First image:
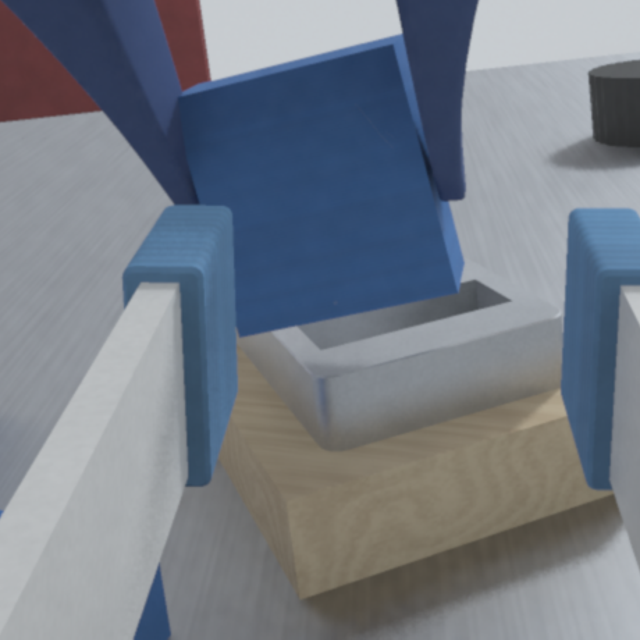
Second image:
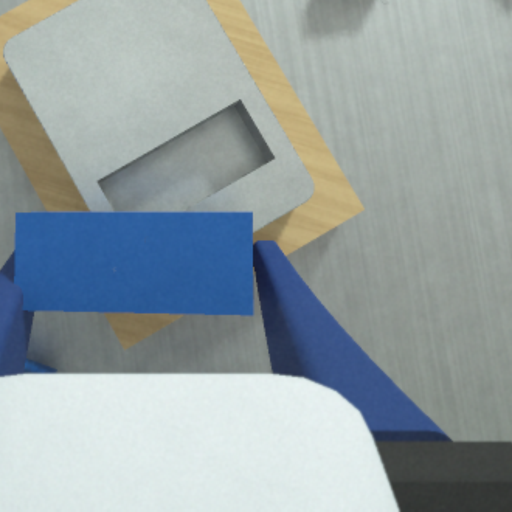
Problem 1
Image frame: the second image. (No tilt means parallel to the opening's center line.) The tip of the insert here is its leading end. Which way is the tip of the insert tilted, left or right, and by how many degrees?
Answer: Right, 8 degrees
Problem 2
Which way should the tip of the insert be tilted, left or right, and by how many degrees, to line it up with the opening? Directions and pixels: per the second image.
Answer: Left, 8 degrees
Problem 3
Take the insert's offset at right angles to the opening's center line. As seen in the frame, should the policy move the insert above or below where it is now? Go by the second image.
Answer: Above
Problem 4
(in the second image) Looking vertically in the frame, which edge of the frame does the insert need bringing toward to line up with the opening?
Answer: The top edge
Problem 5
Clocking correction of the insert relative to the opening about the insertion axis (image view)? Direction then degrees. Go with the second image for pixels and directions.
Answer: CCW 30 deg
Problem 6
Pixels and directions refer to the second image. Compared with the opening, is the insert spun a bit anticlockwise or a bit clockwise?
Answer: clockwise
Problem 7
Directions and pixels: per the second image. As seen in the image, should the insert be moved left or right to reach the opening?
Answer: Right
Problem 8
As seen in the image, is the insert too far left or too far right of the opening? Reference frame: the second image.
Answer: Too far left
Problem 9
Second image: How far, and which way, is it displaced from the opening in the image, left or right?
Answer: 6 mm left
